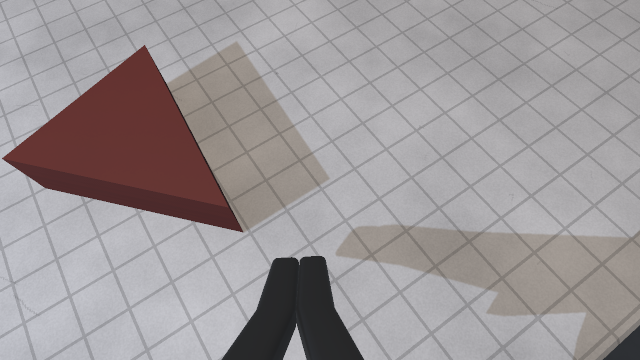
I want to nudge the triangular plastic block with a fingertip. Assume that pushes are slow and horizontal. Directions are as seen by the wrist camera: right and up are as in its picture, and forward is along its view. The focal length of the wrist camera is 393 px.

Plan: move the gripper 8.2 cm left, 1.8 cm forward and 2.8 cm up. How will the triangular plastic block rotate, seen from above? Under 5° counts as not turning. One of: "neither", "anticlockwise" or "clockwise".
neither
